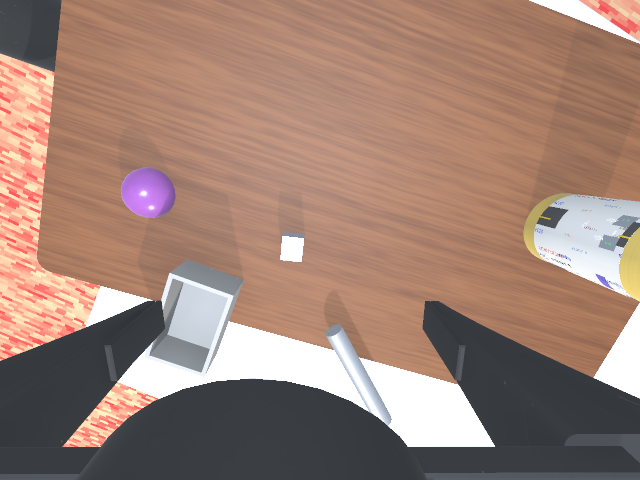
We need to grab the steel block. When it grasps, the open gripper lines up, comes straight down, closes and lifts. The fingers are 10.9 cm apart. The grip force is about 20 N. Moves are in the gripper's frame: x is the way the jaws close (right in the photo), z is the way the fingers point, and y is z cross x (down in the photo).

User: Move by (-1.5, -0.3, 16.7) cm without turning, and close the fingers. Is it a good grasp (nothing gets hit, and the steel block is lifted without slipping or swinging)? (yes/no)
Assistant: no

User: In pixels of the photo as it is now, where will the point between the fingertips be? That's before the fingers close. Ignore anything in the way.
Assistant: (291, 227)
